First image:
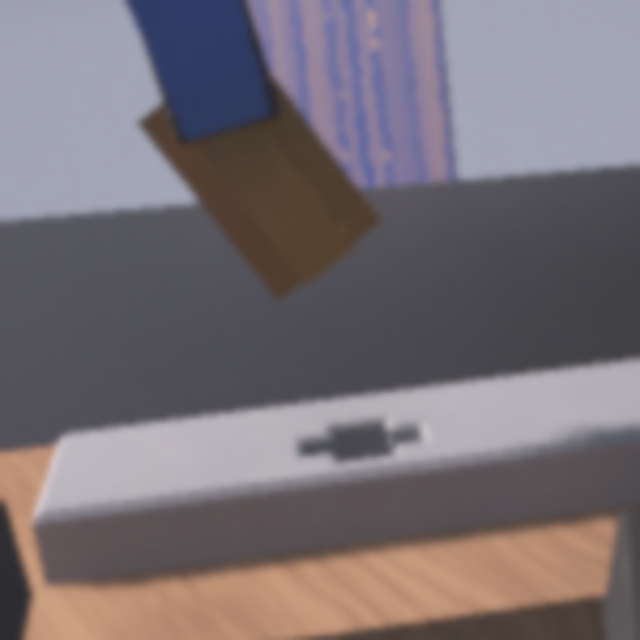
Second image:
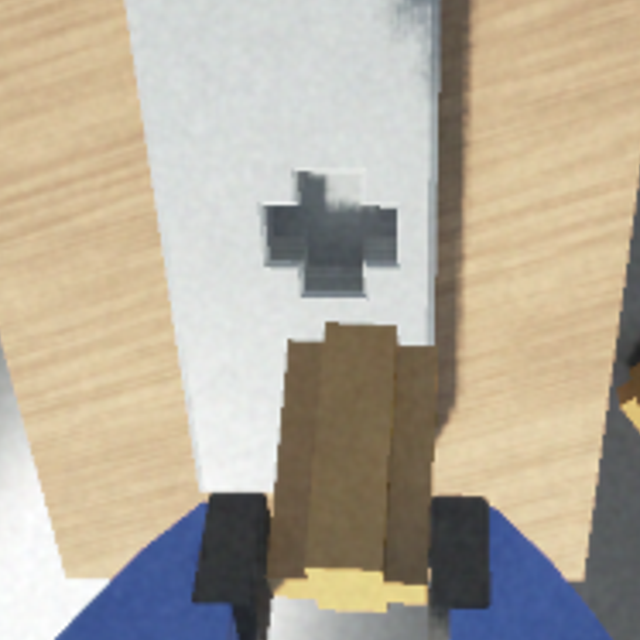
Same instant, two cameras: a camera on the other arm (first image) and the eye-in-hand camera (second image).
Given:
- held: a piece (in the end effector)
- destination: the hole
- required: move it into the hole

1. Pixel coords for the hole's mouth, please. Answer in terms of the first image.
(362, 438)

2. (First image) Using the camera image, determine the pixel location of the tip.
(328, 257)

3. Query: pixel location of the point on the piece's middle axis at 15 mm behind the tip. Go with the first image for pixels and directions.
(263, 172)

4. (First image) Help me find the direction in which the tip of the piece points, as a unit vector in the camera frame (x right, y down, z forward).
[0.59, 0.74, 0.32]

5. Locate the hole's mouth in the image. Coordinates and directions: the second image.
(331, 236)

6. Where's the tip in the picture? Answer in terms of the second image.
(365, 358)

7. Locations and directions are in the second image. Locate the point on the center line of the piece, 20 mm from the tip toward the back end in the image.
(354, 507)

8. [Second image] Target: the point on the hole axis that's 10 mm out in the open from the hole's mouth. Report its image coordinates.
(328, 270)

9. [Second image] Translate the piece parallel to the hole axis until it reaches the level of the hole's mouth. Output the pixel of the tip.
(370, 247)

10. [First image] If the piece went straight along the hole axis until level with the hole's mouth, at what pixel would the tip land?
(353, 451)

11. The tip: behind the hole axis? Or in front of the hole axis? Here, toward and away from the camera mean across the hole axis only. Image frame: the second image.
behind

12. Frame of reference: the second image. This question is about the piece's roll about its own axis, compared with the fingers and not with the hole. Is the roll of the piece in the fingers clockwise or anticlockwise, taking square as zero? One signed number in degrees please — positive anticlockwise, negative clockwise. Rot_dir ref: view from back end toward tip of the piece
0

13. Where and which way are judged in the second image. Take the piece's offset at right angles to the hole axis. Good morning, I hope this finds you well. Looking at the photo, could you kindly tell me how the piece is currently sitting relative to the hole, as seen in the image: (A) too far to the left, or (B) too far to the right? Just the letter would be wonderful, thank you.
B

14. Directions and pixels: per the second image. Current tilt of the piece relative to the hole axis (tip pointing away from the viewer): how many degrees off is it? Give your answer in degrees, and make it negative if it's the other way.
-31

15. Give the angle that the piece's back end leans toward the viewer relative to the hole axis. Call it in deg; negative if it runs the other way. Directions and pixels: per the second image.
-31

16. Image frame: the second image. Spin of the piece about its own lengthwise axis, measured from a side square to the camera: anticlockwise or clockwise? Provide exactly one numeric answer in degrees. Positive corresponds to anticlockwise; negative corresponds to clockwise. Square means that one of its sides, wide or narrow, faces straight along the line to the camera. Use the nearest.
5
